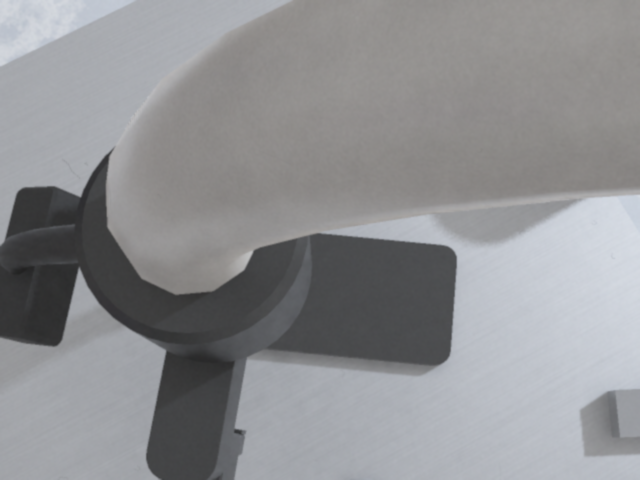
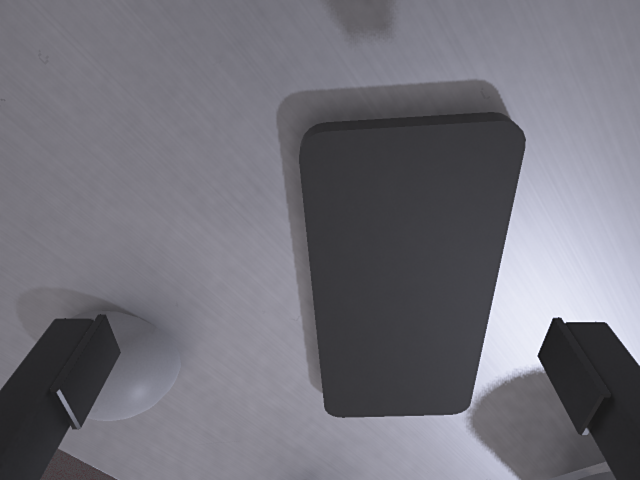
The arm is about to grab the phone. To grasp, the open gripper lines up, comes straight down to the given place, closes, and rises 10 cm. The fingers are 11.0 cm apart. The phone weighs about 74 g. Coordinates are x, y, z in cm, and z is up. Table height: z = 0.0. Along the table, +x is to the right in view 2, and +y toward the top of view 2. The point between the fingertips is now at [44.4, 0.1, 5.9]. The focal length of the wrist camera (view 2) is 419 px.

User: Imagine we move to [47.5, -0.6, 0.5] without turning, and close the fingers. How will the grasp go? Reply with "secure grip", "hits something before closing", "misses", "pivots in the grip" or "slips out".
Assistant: secure grip
